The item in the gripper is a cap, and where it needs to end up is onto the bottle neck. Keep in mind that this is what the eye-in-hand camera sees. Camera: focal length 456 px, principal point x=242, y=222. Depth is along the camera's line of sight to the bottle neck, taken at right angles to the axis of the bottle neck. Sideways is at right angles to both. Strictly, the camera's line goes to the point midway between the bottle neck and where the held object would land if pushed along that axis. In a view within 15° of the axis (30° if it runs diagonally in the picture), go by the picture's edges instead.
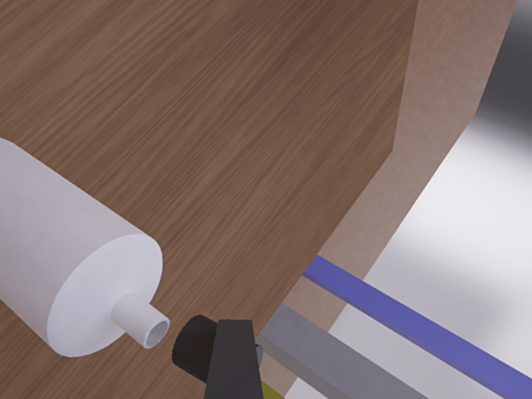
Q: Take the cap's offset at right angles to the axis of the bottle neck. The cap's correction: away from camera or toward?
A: Toward the camera.

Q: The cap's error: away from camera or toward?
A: Away from the camera.

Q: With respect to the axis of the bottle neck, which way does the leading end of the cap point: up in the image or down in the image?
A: down

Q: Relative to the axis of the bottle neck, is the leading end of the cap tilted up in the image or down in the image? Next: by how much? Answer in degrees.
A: down, 7°

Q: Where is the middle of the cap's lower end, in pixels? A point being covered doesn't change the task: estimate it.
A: x=189, y=339

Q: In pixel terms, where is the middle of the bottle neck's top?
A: x=157, y=333

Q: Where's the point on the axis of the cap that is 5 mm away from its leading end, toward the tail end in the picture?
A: x=202, y=347

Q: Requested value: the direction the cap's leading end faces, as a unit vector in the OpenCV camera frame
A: [-0.84, -0.33, 0.43]

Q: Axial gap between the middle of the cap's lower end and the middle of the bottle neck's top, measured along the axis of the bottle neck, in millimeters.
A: 8 mm

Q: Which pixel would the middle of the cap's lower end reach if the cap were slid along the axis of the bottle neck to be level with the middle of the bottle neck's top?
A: x=170, y=324
